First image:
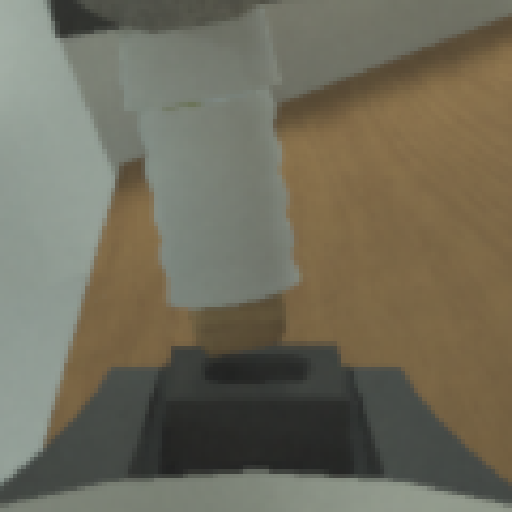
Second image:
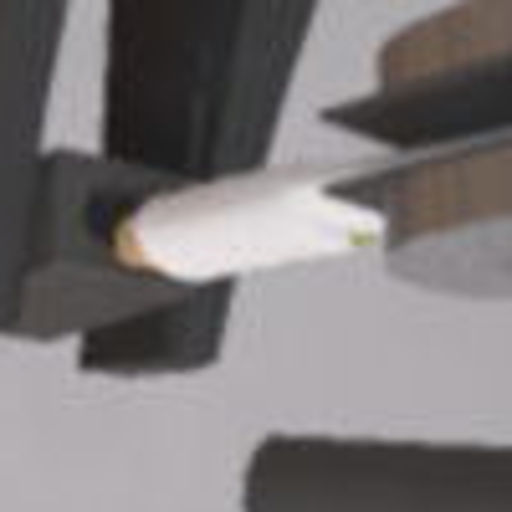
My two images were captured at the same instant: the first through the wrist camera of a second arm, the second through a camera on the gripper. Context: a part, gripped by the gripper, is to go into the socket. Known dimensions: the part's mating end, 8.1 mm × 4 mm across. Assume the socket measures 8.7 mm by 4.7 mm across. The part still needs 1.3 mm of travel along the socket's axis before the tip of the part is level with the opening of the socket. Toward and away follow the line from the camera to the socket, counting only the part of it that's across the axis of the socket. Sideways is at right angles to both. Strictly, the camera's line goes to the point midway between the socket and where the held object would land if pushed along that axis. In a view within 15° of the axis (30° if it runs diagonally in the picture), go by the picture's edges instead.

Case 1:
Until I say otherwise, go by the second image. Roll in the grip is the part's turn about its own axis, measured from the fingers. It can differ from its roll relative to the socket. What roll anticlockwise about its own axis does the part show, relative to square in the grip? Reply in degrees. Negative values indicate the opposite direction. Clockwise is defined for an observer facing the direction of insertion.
4

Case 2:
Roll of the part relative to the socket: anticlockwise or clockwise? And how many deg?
anticlockwise, 7°

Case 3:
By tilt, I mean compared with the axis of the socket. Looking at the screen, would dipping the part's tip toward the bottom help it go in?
Yes

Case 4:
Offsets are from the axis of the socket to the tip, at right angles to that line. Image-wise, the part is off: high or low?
Low

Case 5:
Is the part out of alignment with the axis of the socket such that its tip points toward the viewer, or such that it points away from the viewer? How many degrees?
toward, 7°

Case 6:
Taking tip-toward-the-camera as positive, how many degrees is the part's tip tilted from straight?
7 degrees
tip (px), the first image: [242, 342]
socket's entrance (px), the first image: [256, 368]
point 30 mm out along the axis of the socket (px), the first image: [257, 20]
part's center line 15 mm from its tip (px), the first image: [216, 178]
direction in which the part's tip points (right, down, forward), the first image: [0.14, 0.96, 0.25]
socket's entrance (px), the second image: [130, 219]
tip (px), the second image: [147, 246]
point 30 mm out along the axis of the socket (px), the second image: [360, 125]
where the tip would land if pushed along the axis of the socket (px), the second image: [139, 249]
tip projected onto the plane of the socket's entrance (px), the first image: [242, 356]
